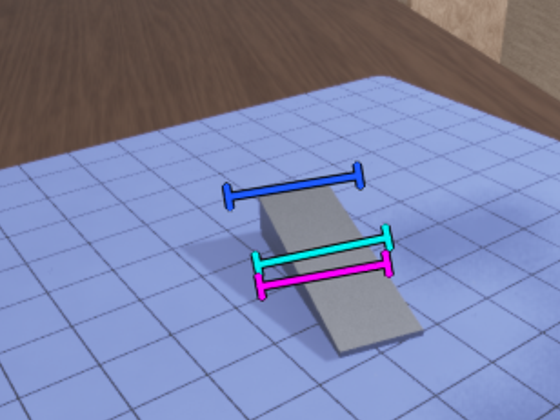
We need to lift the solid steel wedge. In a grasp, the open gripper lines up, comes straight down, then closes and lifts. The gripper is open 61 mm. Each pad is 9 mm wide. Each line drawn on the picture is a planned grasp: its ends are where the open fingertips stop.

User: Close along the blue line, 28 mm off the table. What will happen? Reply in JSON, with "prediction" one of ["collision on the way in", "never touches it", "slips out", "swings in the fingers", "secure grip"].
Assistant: {"prediction": "never touches it"}
